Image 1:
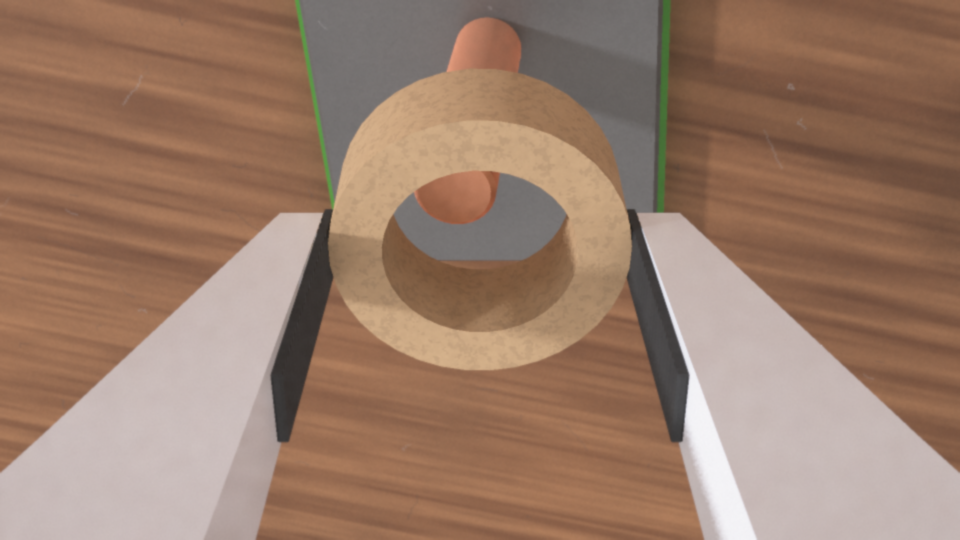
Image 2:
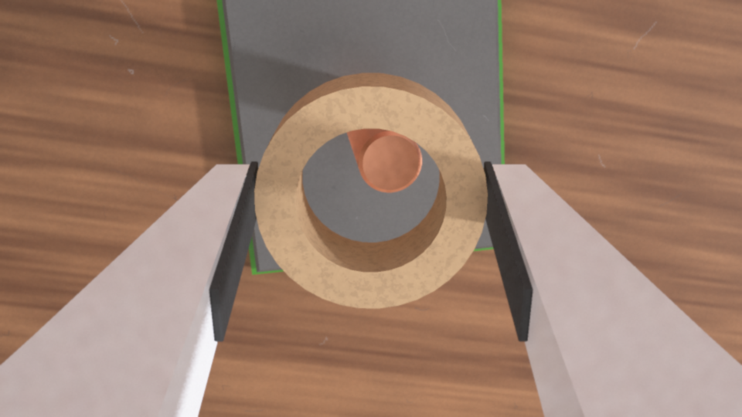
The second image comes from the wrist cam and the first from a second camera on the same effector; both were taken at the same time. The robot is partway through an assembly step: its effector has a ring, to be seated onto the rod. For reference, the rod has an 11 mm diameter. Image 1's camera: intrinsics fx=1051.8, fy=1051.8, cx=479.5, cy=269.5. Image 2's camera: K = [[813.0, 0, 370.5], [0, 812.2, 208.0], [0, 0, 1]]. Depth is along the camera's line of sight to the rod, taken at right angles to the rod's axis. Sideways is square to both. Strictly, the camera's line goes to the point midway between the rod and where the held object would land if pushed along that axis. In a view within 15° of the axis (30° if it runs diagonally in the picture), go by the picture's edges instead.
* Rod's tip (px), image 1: (454,191)
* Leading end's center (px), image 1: (479,195)
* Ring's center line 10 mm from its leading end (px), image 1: (479,240)
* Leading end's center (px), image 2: (371,178)
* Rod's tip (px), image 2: (390,163)
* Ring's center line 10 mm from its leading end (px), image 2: (371,196)
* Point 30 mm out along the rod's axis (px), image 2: (418,220)
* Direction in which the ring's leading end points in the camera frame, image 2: [0.00, -0.31, 0.95]
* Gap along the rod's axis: 3 mm
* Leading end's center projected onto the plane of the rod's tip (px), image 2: (368,172)
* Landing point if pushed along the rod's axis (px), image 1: (482,182)

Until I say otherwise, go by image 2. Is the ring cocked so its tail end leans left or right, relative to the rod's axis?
Left

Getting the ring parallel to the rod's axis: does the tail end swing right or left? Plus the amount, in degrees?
Right, 5°

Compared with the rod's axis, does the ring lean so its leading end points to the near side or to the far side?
Far side
